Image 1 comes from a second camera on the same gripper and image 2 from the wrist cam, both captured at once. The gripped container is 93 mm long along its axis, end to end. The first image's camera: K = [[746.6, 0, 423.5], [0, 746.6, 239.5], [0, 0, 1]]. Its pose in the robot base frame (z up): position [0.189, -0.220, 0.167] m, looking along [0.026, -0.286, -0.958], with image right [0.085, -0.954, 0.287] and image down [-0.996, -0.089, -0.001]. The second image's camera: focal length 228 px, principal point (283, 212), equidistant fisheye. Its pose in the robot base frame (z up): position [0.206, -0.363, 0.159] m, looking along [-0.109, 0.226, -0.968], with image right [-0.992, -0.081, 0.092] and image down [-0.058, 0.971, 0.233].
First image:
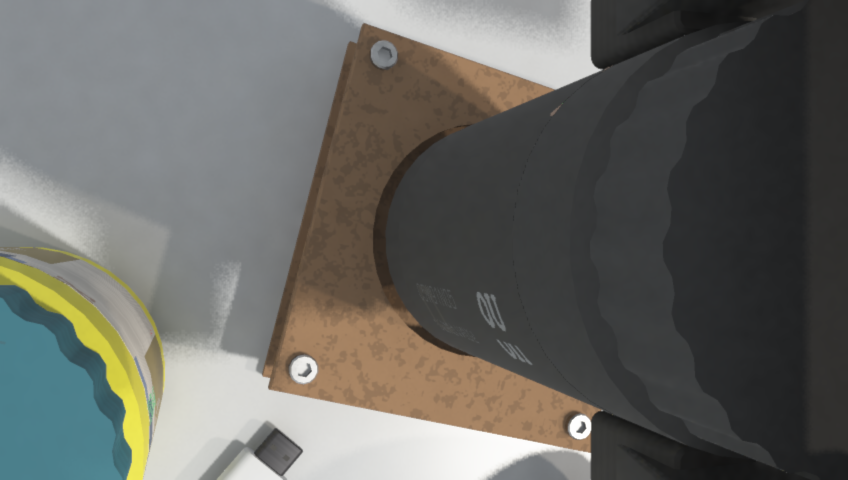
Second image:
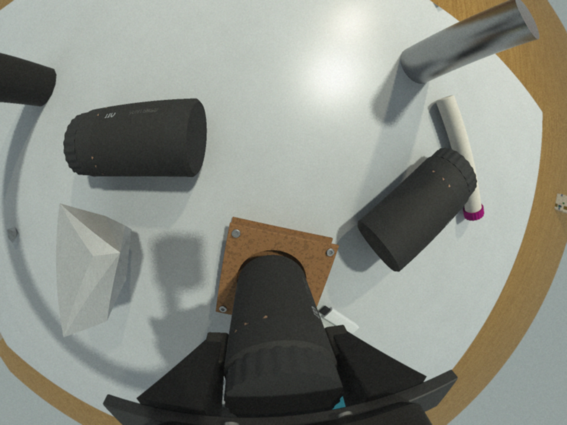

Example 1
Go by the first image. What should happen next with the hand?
It's lined up and straight, so slide it straight in.
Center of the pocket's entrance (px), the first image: (486, 240)
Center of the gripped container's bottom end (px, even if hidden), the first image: (493, 240)
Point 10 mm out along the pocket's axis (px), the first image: (505, 240)
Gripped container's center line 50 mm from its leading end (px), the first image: (622, 240)
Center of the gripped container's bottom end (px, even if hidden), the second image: (271, 284)
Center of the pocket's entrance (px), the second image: (271, 282)
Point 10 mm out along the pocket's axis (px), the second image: (272, 289)
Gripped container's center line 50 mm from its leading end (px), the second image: (276, 333)
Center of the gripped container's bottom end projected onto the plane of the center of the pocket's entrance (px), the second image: (271, 281)
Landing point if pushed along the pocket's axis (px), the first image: (487, 240)

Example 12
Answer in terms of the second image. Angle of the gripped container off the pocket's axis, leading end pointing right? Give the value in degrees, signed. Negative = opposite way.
-0.1
